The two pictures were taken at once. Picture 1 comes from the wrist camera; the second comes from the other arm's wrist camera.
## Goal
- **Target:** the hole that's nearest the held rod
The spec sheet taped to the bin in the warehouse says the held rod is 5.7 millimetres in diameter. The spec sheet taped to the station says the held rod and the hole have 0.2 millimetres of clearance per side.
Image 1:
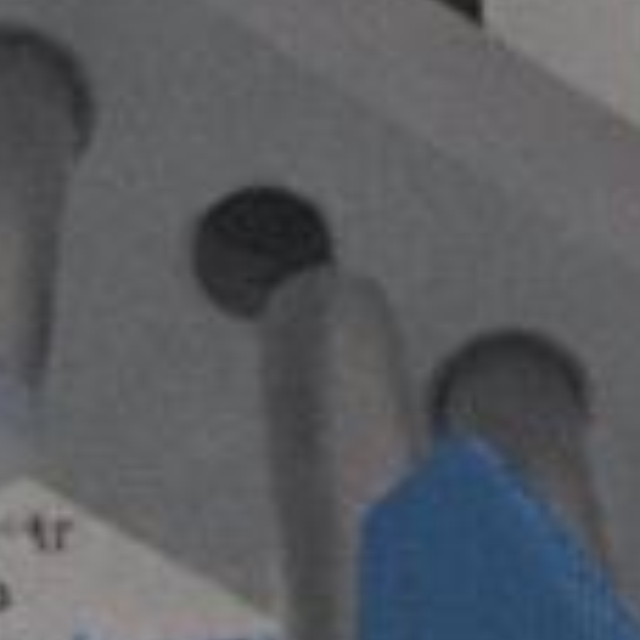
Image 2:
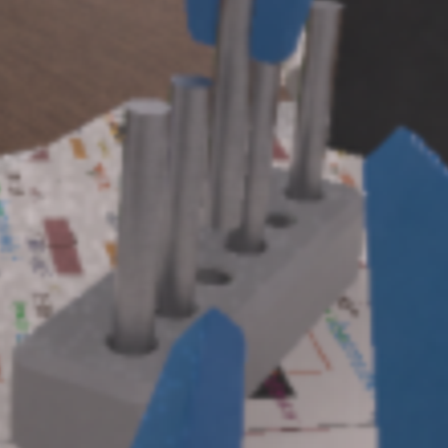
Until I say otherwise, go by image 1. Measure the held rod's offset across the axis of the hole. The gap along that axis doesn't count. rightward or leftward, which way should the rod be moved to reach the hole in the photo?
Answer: leftward
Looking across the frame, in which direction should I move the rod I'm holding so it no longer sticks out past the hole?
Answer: To the left.
